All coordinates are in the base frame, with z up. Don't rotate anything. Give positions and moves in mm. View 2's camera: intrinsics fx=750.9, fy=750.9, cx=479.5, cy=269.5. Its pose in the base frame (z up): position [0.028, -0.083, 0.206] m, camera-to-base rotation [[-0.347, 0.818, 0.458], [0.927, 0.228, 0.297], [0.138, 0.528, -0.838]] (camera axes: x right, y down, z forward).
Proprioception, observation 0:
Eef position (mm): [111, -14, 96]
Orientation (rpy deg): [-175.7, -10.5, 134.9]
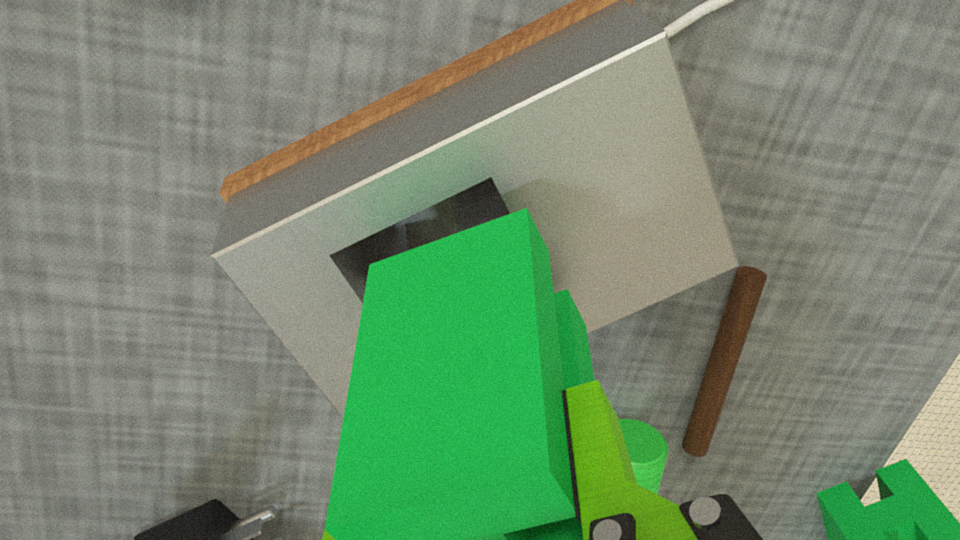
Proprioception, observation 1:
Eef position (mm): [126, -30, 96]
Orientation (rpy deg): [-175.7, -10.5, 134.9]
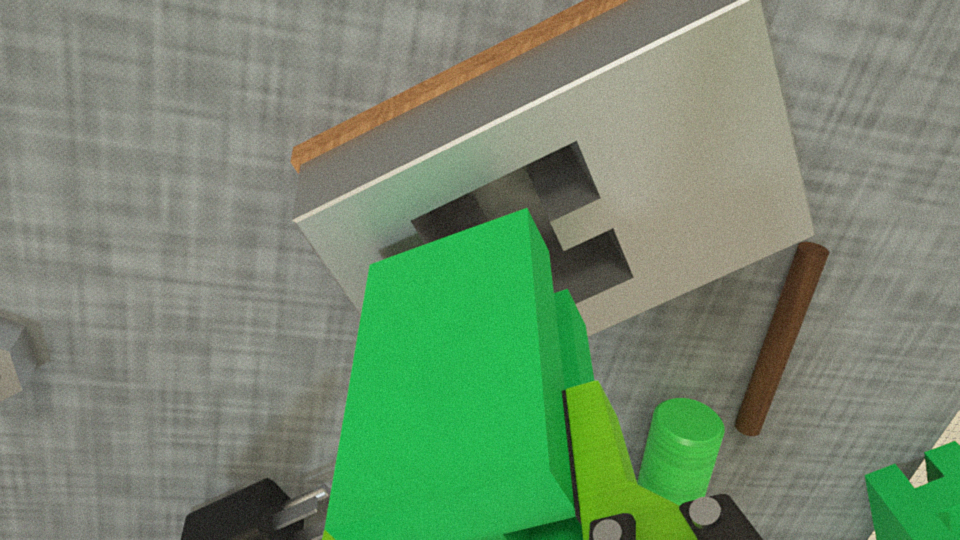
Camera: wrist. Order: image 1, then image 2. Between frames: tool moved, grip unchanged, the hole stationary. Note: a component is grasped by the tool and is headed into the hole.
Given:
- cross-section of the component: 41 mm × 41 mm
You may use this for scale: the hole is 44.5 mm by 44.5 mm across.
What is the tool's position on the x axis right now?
126
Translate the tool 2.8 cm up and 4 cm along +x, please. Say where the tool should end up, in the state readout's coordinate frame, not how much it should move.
[166, -30, 124]
